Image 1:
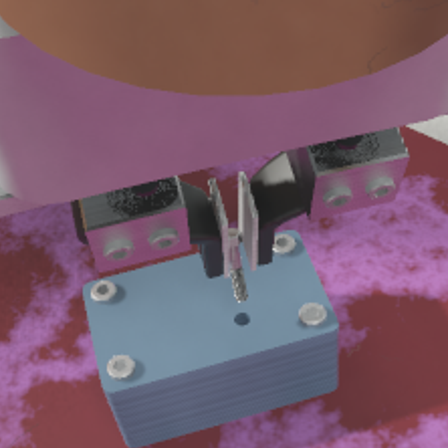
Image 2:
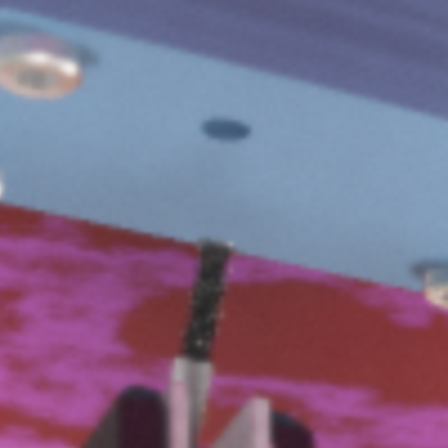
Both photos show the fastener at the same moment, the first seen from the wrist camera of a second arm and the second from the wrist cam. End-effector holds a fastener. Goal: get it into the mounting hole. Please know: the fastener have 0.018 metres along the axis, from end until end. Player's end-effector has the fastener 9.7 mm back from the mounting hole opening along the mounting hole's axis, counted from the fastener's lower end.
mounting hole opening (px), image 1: (242, 319)
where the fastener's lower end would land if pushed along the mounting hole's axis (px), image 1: (245, 323)
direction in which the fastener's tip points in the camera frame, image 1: [0.08, 0.84, 0.53]
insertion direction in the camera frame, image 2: [0.07, -0.96, 0.28]
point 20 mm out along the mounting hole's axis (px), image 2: (203, 381)
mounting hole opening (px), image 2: (225, 130)
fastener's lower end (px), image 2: (218, 241)
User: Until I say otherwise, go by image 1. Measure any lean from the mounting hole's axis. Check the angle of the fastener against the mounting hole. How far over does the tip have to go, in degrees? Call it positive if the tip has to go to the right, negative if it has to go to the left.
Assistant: -3.0°
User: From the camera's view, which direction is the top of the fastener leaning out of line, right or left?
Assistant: Left
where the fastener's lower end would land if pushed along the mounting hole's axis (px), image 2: (228, 121)
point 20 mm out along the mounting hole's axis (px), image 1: (235, 265)
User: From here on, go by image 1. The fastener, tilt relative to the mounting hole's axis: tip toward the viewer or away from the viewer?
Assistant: toward
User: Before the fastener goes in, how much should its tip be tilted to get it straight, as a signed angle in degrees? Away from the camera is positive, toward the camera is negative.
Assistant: +18.2°
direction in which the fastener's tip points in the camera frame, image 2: [0.19, -0.98, -0.01]
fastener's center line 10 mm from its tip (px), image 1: (235, 262)
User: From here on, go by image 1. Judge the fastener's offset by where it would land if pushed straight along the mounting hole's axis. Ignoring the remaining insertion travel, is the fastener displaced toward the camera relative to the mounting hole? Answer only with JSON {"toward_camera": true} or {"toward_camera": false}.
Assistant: {"toward_camera": true}
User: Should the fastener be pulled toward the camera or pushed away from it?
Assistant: pushed
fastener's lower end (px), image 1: (242, 298)
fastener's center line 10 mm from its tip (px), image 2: (191, 374)
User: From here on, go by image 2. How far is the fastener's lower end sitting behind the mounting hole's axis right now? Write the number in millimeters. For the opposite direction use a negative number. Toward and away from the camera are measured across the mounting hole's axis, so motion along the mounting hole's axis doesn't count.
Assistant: -1.5
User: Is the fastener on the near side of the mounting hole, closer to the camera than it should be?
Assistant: Yes
